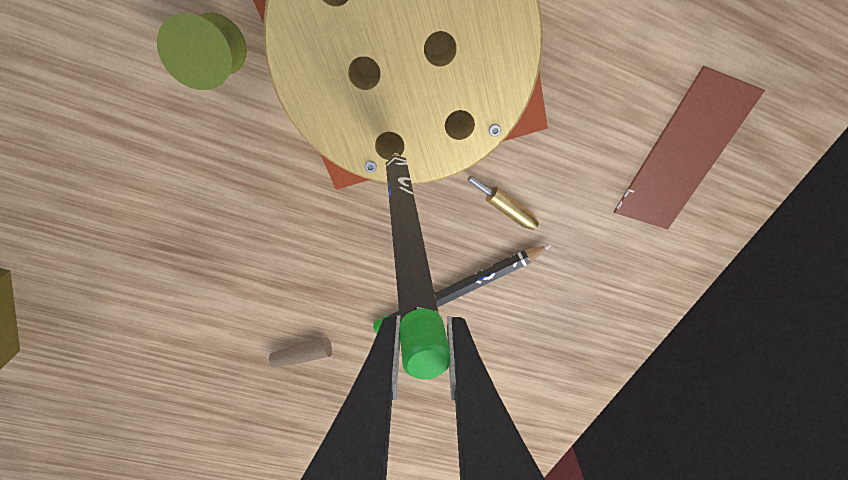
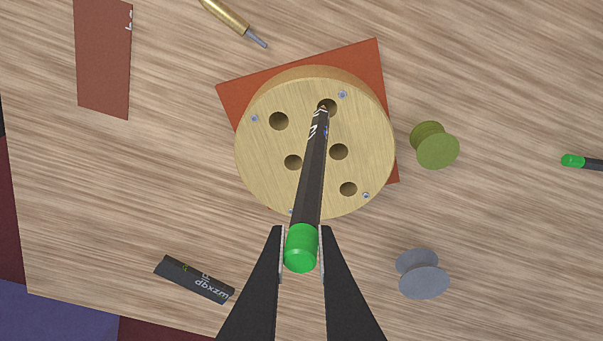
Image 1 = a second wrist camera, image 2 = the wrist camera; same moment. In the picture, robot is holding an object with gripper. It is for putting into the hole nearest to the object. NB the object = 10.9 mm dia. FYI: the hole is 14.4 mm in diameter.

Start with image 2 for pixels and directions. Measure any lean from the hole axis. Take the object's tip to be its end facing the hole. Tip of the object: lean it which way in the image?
Left

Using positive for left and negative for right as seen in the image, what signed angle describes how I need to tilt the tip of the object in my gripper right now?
4.5°

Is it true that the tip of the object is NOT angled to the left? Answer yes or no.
yes

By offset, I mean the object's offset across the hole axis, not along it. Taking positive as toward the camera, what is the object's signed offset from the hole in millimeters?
+3.2 mm

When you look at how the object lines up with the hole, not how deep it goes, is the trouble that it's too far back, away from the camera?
No

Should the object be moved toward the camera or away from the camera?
away from the camera

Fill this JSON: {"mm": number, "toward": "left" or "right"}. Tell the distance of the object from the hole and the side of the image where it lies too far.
{"mm": 2.3, "toward": "left"}
